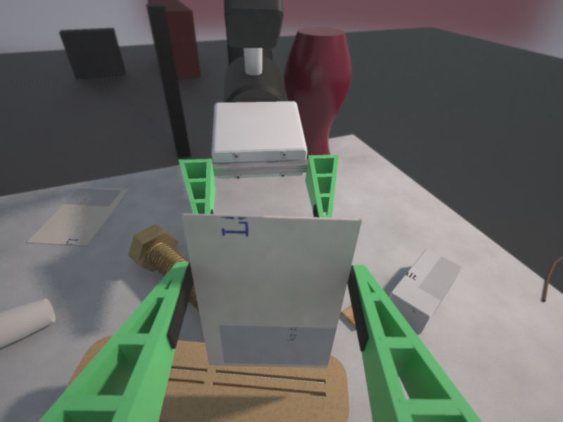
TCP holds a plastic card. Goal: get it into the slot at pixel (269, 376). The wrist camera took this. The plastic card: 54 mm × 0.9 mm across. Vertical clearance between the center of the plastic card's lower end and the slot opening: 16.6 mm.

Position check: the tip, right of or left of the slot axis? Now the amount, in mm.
0.5 mm left

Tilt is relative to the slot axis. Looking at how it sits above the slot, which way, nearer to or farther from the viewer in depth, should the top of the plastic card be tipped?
Toward the viewer

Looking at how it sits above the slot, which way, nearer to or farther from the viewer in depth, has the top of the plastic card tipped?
Away from the viewer

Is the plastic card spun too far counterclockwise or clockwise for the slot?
Counterclockwise

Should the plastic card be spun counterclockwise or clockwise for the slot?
Clockwise
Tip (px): (268, 366)
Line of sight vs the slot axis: 24°
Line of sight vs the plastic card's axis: 28°
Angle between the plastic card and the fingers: 92°
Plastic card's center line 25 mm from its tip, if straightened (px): (268, 336)
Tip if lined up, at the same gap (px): (269, 359)
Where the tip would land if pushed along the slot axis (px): (268, 382)
